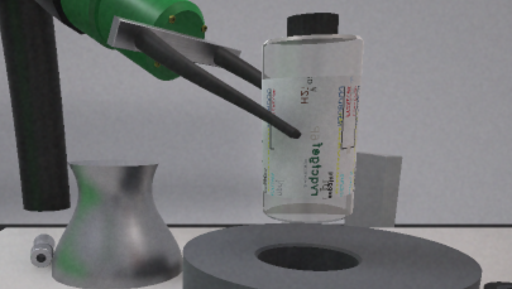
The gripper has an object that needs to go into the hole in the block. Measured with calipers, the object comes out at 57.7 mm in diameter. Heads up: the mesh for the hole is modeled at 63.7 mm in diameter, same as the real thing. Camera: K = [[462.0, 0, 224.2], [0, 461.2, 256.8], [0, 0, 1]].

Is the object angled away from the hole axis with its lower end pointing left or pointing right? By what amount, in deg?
2 degrees right

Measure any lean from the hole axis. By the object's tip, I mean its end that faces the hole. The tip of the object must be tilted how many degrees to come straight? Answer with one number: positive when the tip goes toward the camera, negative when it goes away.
+5°

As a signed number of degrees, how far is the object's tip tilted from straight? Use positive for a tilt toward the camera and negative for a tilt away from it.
-5°

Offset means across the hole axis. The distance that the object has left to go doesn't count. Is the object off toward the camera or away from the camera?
away from the camera

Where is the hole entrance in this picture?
(307, 255)

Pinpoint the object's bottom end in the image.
(306, 212)

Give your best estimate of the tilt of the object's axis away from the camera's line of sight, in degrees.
76

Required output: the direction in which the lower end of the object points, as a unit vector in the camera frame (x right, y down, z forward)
[0.03, 0.94, 0.34]

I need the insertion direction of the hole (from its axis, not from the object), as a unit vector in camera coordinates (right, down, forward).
[-0.02, 0.96, 0.27]

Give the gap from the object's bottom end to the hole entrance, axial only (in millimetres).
25.5

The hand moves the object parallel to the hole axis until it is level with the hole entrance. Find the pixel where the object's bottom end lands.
(304, 250)

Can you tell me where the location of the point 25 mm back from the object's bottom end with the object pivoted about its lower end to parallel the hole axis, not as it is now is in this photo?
(309, 173)
